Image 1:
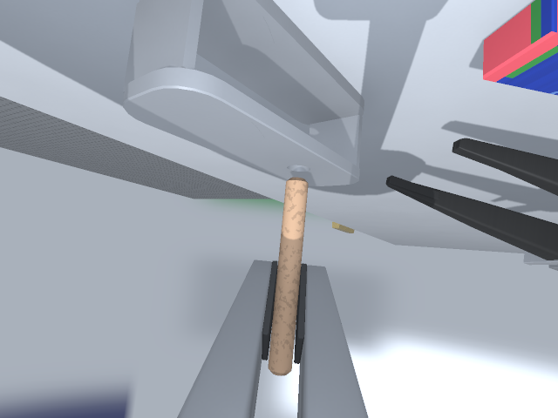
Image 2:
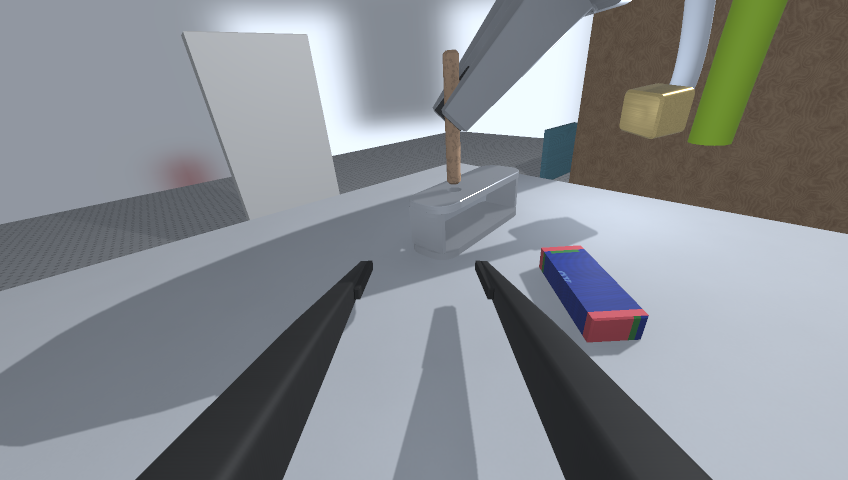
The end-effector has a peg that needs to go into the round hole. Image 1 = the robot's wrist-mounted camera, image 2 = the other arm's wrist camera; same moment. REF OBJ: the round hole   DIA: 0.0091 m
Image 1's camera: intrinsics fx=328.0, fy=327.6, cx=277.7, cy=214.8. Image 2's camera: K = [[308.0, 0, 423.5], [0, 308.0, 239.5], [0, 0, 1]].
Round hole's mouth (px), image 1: x=298, y=168
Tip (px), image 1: x=297, y=179
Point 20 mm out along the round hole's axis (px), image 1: x=294, y=220
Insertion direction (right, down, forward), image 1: [0.09, -0.99, 0.11]
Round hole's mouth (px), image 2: x=454, y=189
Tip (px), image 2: x=454, y=183
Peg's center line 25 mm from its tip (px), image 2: x=452, y=141
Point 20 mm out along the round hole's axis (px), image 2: x=453, y=157
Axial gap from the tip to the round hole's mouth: 4.1 mm
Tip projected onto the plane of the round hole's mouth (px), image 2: x=454, y=189
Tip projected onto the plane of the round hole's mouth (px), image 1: x=298, y=168
